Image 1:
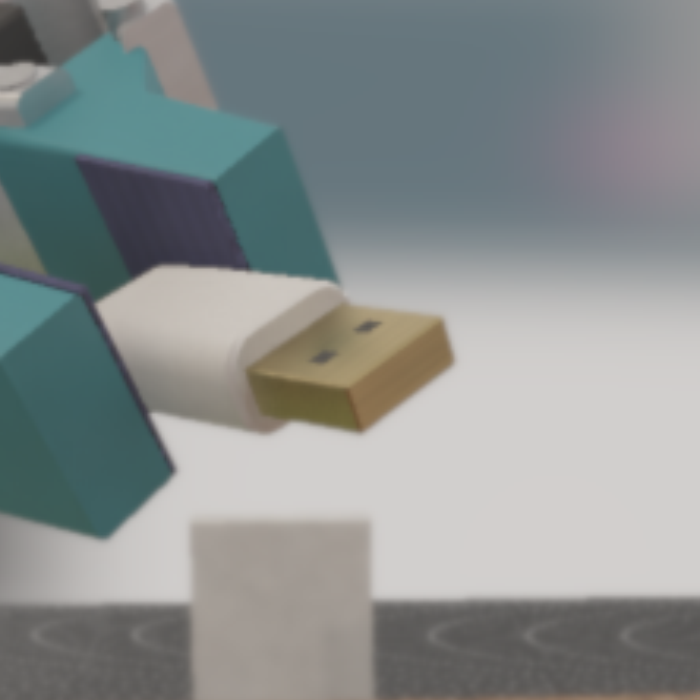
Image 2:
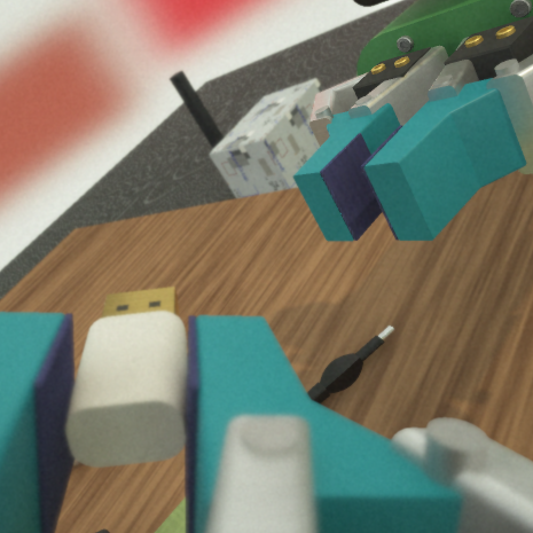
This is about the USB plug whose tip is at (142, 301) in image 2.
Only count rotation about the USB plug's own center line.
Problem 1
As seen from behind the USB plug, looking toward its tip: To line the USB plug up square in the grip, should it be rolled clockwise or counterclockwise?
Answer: clockwise
